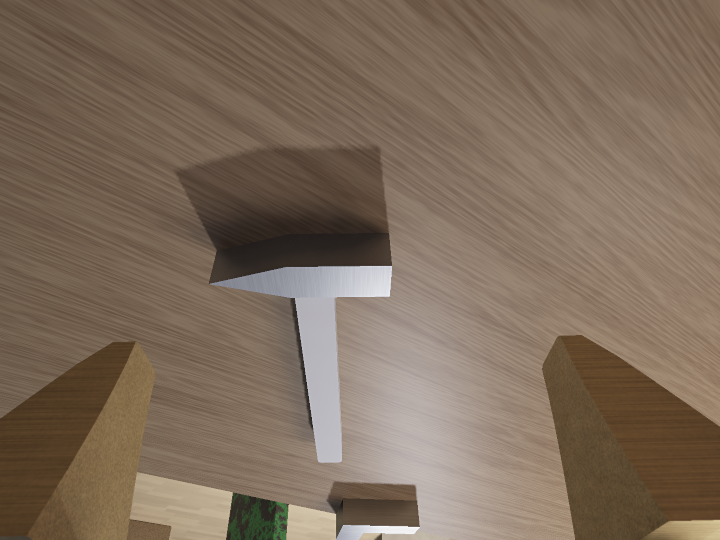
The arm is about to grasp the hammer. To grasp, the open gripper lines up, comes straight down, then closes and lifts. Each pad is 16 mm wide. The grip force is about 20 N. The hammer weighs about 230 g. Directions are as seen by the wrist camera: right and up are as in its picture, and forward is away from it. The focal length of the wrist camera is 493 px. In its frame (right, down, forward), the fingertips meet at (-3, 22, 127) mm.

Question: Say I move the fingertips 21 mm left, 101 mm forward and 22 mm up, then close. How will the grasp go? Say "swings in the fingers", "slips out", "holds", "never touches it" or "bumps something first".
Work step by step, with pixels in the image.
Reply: Open fingertips: (196, 269) and (421, 267)
Their height above the table: 6 mm
Way in: clear.
The fingers overlap it by 14 mm from their tips.
Width at the pads: 78 mm
Once gripped, the pads press on it head-on.
Weight: about 230 g
Center of mass: (319, 288), 11 mm horizontally from the middle of where it's gripped
The pads can hold that.
Answer: holds

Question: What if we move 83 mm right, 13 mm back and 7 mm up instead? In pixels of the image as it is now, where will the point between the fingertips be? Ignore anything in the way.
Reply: (707, 331)

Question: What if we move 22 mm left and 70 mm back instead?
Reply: (146, 456)

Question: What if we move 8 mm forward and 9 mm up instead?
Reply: (350, 317)

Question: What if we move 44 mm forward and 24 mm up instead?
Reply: (352, 262)

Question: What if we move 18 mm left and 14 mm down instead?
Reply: (282, 408)

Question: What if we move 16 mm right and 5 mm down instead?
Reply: (411, 374)
